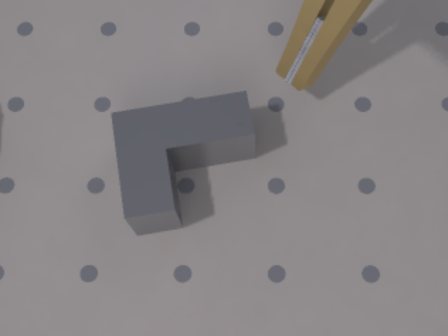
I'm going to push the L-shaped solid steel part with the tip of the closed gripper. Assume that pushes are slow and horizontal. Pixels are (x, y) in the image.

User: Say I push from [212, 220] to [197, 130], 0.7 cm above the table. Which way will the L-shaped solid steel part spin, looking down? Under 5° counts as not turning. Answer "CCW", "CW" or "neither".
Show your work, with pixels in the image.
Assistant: In the image, it goes mostly up.
The center of mass is at [175, 154]. Projected to the push's height, it's at [177, 160].
The push's line passes right of the center of mass.
Pushing up, right of the center of mass, turns it counterclockwise.
Answer: CCW
